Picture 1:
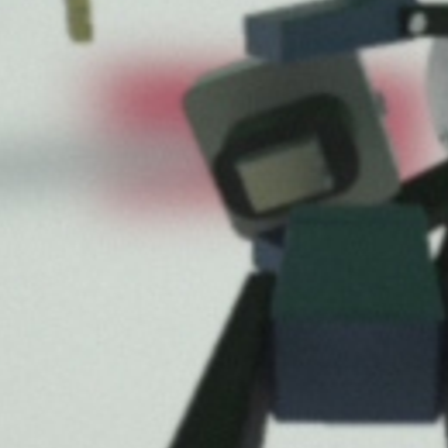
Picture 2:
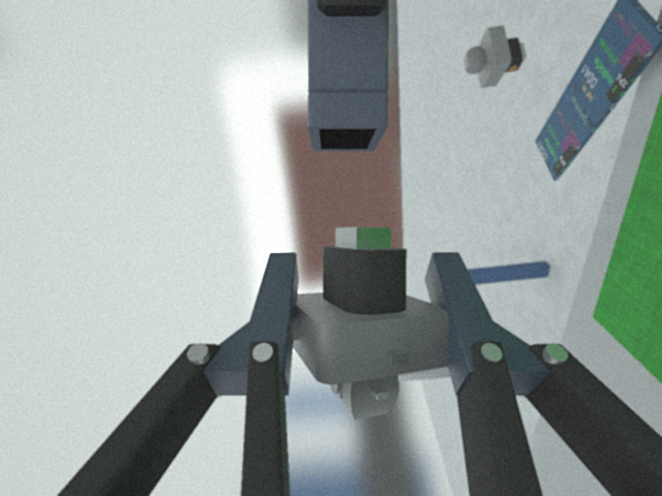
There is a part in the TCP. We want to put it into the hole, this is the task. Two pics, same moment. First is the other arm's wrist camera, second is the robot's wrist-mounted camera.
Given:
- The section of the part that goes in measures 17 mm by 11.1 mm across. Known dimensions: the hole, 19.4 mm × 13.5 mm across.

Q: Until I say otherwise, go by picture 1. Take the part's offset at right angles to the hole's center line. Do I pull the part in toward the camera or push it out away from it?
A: Push it out away from the camera, 3.9 mm.
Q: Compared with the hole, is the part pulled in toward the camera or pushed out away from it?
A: Pulled in
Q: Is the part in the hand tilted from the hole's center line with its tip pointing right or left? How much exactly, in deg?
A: 0 deg
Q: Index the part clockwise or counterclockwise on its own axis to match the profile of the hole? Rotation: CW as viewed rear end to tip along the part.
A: counterclockwise
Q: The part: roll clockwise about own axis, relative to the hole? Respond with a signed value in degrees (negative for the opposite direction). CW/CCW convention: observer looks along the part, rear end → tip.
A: 19
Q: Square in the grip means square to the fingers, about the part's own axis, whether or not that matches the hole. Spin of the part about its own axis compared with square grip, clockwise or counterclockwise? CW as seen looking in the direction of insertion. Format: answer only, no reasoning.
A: clockwise
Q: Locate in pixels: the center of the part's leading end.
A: (283, 178)
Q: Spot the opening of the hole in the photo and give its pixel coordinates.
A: (357, 250)
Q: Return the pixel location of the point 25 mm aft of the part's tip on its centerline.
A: (292, 141)
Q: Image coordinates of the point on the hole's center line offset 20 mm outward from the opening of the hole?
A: (357, 209)
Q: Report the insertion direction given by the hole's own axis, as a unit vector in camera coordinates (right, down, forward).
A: [-0.02, 0.34, -0.94]
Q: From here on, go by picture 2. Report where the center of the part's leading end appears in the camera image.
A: (361, 227)
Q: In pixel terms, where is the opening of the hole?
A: (345, 140)
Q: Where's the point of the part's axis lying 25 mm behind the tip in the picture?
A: (361, 307)
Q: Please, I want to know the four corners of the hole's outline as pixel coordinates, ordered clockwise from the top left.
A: (318, 128), (376, 128), (367, 149), (320, 149)
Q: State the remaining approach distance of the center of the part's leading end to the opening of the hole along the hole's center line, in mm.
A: 22.8 mm
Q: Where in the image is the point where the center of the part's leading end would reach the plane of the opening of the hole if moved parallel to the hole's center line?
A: (362, 153)
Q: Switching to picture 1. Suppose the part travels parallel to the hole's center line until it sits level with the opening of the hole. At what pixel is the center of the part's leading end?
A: (273, 221)
